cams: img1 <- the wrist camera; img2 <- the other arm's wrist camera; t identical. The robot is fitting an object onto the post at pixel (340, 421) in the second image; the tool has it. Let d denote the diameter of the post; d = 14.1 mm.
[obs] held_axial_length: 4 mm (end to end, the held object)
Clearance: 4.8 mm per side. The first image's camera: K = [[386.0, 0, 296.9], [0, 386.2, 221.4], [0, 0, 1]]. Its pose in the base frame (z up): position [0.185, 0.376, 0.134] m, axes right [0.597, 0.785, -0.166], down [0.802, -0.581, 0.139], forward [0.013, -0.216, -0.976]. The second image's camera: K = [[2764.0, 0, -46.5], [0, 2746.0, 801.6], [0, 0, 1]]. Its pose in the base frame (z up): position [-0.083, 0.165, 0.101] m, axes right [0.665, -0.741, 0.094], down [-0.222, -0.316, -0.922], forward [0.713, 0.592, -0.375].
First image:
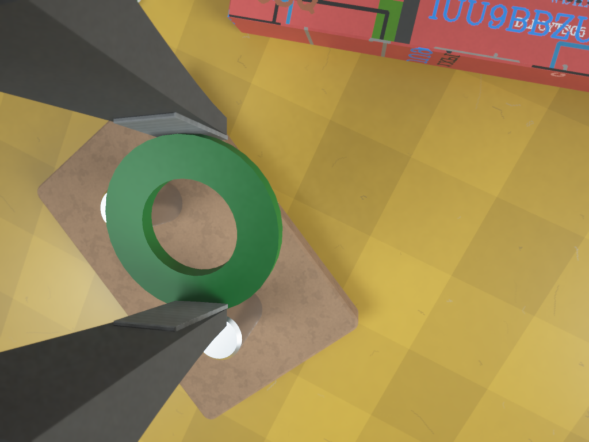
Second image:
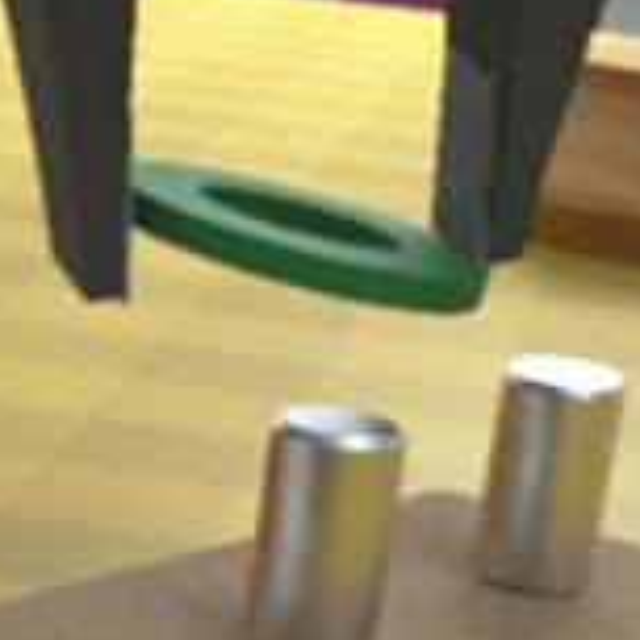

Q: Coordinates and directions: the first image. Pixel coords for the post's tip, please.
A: [120, 209]

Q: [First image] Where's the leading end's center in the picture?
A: [196, 224]

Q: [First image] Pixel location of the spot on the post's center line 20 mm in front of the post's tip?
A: [67, 219]

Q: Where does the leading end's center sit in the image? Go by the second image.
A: [290, 252]

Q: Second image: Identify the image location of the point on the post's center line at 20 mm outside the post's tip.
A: [370, 226]

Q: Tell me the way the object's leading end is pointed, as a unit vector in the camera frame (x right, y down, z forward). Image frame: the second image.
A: [-0.25, 0.90, 0.37]

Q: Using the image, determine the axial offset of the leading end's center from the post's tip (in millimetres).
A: 11.7 mm

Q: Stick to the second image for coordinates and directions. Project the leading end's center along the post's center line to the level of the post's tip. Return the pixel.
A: [276, 357]

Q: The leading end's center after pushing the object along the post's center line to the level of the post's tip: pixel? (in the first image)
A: [214, 217]

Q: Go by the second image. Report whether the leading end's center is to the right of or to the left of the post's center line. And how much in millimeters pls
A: left, 7.7 mm

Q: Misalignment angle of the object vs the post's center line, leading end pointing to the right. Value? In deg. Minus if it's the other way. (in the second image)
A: -9

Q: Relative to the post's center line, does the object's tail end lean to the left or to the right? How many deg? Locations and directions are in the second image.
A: right, 9 deg

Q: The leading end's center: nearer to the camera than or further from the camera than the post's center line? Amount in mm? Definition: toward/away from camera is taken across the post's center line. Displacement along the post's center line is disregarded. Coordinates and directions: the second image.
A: further, 26.9 mm

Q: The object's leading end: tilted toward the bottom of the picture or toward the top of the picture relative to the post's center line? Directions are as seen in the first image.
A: up

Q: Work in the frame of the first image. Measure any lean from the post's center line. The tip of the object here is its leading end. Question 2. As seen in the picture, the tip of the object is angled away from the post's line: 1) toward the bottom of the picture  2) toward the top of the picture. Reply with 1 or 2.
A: 2
